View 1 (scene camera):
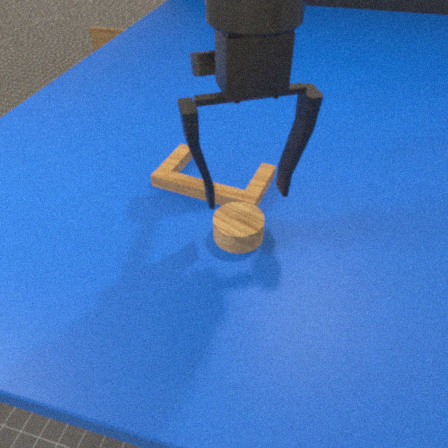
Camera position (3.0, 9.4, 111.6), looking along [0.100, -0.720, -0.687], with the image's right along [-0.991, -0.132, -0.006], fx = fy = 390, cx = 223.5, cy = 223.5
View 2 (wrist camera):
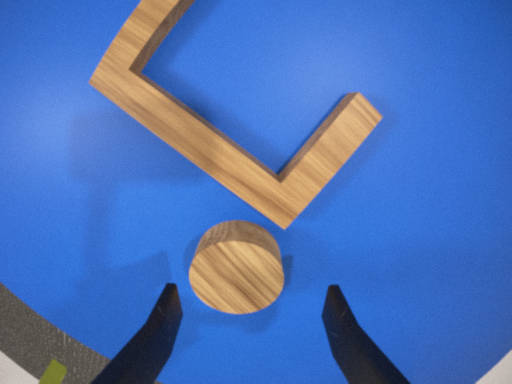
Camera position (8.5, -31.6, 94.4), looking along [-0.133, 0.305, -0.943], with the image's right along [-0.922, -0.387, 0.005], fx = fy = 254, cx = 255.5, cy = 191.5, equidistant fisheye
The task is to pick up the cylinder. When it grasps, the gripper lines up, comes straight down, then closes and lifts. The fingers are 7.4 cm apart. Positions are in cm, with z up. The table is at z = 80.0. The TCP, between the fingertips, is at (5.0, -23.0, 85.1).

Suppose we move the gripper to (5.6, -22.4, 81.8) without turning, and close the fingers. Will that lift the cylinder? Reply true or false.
true

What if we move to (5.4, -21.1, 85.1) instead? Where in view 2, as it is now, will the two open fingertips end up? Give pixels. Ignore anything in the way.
(166, 318) and (301, 323)

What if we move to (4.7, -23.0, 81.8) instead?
(198, 266) and (317, 267)

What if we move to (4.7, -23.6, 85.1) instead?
(188, 295) and (335, 295)

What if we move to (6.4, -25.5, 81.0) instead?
(184, 217) and (309, 219)

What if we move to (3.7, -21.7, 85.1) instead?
(198, 323) and (332, 322)
